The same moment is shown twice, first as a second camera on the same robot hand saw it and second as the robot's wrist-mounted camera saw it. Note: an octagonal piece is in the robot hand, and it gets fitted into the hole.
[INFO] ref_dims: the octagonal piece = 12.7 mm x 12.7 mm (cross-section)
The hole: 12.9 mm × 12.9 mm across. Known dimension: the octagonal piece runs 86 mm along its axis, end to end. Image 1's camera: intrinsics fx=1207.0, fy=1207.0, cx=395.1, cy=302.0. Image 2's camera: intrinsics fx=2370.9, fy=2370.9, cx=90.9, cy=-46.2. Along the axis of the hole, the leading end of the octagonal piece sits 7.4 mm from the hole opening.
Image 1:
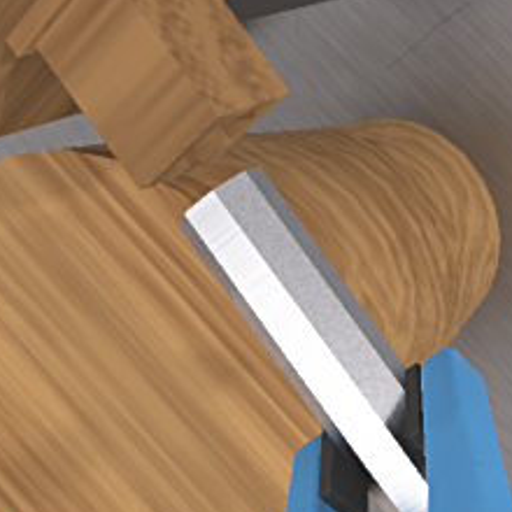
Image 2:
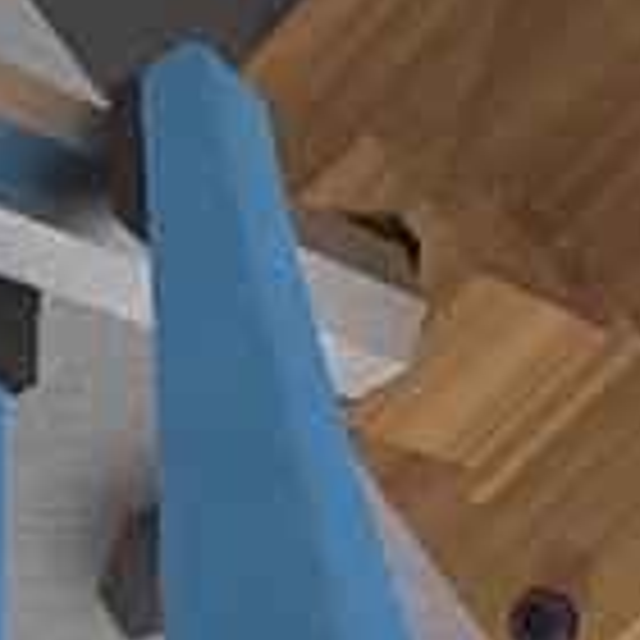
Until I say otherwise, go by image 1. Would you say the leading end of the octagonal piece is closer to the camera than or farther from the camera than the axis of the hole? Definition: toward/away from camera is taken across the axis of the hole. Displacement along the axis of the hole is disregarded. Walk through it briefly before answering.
Image 1: tip at x=218, y=196, hole at x=216, y=141
Image 2: tip at x=352, y=314, hole at x=350, y=273
Let g be the gap along the axis, d the offset away from image 1's camera, and s the offset to the right in image 1
s ≈ -4.2 mm
In image 1 it looks 6.2 mm out along the axis: 0.98 g + 0.19 d = 6.2
In image 2 it looks 3.0 mm across the axis (down is positive): -0.89 d + 0.46 s = 3.0
Solving: g = 7.4 mm, d = -5.5 mm
Final answer: Closer

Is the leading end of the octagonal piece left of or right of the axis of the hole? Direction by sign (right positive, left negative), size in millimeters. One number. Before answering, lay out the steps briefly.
Tip at x=218, y=196, hole at x=216, y=141
Gap along the axis ≈ 7.4 mm
Pushed straight in, it lands at x=186, y=152
Its miss has a component of 30.4 px left
Scale that way ≈ 7.27 px/mm
Offset = 30.4 / 7.27 = 4.2 mm
Final answer: -4.2

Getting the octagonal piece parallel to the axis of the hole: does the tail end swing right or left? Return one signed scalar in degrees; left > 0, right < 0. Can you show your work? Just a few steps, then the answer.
Tip at x=218, y=196
30 mm back along its center line: x=349, y=375
If it were straight, that would be at x=349, y=375
The difference has a component of 0.0 px left
At about 7.41 px/mm, that's 0.0 / 7.41 = 0.0 mm
Its tail end leans asin(0.0 / 30) = 0° that way
Final answer: 0
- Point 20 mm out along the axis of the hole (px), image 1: x=300, y=256
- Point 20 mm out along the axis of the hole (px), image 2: x=225, y=218
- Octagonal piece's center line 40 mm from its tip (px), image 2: x=63, y=196
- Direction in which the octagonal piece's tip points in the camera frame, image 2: [0.58, 0.32, 0.75]
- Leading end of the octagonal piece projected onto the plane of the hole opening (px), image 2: x=395, y=332
